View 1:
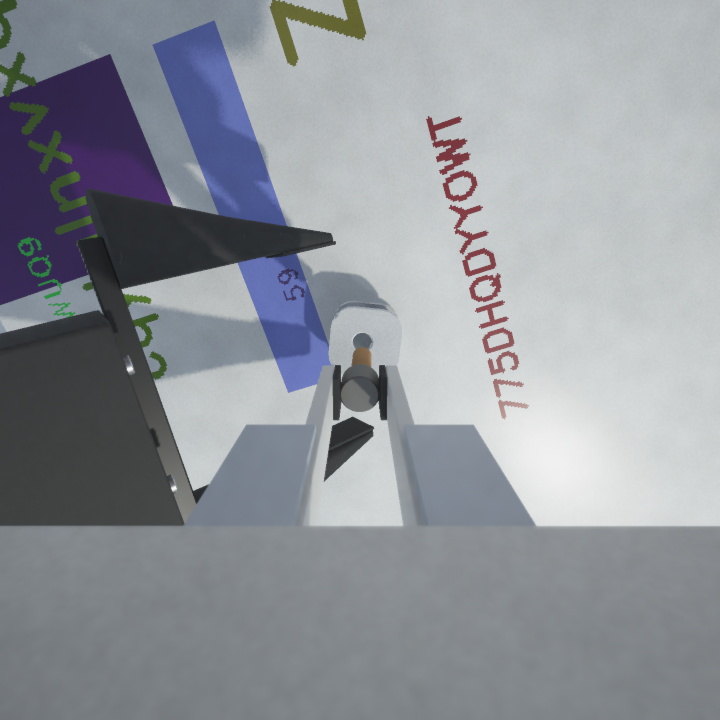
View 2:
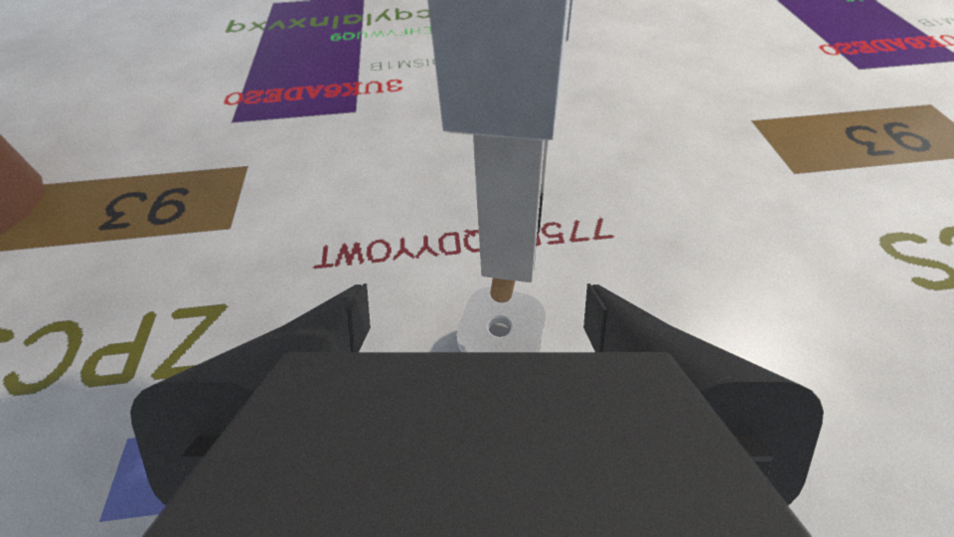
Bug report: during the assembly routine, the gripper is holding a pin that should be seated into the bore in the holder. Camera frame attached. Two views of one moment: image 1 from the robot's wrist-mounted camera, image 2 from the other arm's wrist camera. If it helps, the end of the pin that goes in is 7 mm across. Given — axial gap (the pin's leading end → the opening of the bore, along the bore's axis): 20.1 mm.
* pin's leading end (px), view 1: (362, 356)
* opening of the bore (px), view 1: (362, 342)
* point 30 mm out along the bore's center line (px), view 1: (362, 363)
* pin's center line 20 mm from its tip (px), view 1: (360, 378)
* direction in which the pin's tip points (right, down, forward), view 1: [0.03, -0.37, 0.93]
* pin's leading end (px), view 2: (501, 293)
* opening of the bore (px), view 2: (499, 326)
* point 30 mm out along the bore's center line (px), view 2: (501, 274)
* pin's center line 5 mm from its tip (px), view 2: (502, 284)
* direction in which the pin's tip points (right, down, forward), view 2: [-0.07, 0.58, 0.81]
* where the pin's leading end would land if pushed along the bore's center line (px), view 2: (499, 326)
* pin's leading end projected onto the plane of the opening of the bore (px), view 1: (362, 342)

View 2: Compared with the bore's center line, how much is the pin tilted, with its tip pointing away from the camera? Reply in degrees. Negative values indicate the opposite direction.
2.0

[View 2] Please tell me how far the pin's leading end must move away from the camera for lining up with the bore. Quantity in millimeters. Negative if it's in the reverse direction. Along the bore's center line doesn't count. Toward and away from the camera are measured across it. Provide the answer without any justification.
0

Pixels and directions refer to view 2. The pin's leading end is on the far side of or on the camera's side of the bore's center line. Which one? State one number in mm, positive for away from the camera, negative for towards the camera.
0
